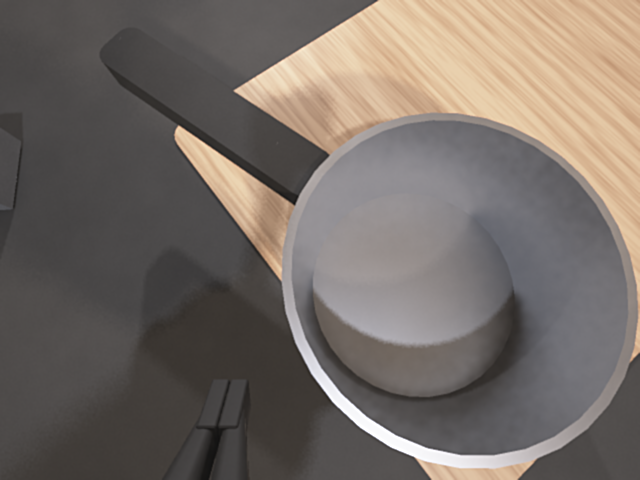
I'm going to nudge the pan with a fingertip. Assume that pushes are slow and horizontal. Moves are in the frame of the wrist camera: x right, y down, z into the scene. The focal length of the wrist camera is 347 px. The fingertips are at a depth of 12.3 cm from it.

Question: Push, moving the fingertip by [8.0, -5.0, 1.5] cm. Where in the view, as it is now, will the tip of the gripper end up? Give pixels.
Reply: [442, 252]

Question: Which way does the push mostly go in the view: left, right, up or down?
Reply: right

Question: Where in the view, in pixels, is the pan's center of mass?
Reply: [412, 272]

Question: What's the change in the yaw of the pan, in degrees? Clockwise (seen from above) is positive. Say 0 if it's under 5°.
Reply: 0
